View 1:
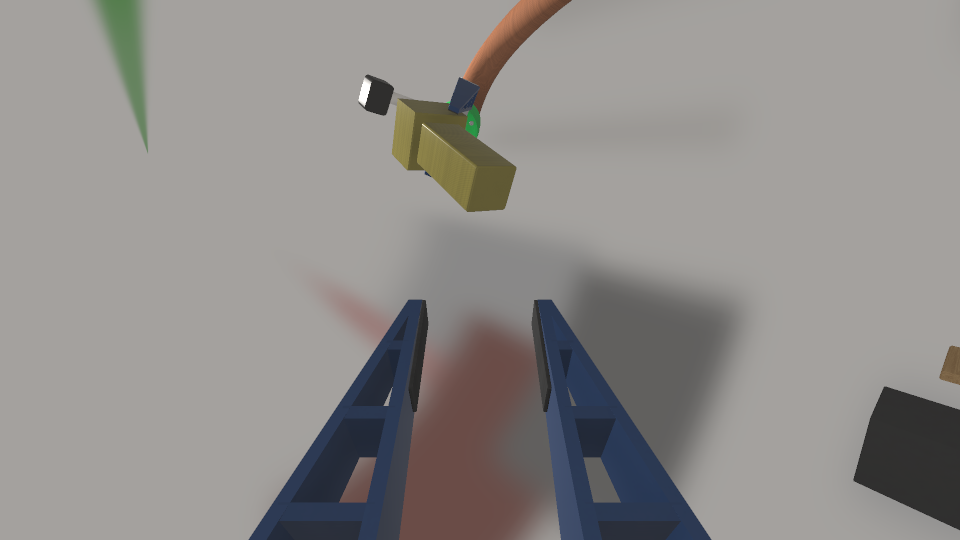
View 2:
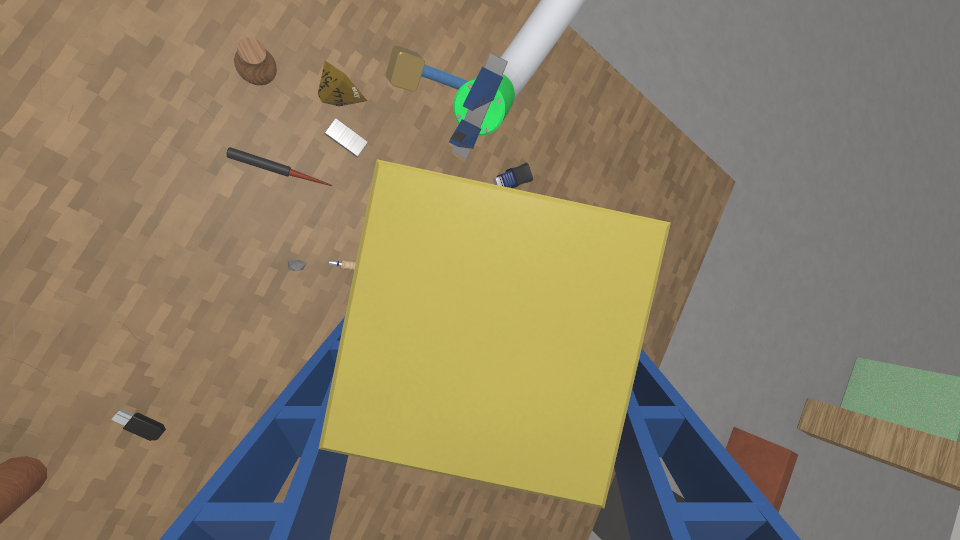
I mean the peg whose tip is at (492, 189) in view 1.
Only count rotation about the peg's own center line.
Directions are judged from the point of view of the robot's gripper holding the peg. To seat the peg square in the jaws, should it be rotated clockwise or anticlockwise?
Anticlockwise
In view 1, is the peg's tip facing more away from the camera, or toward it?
Toward
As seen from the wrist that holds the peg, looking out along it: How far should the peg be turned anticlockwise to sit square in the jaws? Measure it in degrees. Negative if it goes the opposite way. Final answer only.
12
